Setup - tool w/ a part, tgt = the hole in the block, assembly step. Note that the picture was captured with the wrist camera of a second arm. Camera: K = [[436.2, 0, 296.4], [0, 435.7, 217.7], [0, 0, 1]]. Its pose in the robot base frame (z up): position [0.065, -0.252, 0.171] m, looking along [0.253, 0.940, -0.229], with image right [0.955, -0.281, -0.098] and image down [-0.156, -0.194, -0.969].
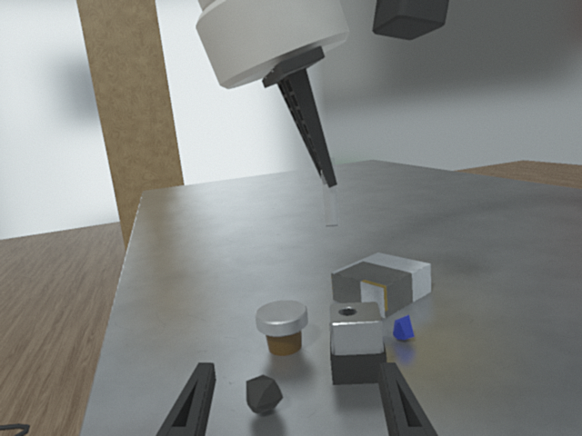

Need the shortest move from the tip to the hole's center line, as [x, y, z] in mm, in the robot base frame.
[5.8, -0.8, 0.0]
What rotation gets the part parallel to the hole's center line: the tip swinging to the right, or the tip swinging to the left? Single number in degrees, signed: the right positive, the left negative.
1
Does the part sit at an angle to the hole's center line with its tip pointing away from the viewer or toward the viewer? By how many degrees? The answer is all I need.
6° toward
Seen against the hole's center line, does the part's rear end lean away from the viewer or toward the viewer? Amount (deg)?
6° away
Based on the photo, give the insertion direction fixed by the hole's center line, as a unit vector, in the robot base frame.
[0.00, 0.00, -1.00]
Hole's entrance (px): [347, 311]
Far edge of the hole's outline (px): [347, 307]
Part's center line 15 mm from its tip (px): [330, 201]
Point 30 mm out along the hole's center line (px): [344, 268]
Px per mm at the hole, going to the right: 1.5
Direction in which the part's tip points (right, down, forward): [0.07, 0.99, 0.12]
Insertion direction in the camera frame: [0.10, 0.97, 0.23]
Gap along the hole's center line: 59.3 mm
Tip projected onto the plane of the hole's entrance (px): [339, 312]
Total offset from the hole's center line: 5.8 mm
